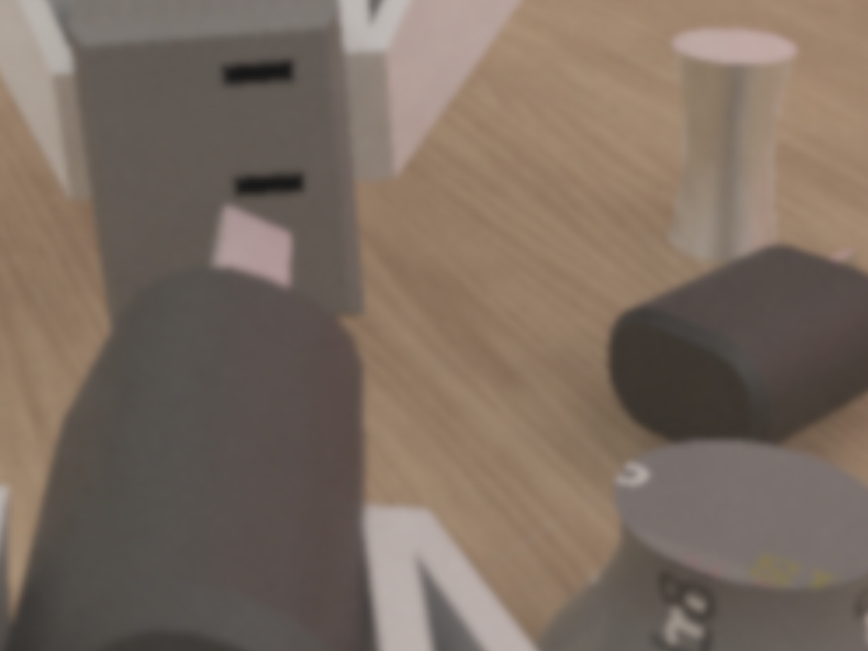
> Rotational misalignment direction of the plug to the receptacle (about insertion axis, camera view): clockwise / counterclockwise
clockwise
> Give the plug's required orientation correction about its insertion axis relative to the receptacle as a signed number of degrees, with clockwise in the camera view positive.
-31°
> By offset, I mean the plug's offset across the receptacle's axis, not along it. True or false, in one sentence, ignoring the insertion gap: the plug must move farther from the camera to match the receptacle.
False, it must not move farther from the camera.
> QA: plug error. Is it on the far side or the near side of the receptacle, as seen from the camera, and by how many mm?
Far side, 2.5 mm
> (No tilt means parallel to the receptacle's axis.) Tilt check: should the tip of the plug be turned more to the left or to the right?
left
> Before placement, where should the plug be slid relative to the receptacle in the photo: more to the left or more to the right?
It should be slid more to the right.
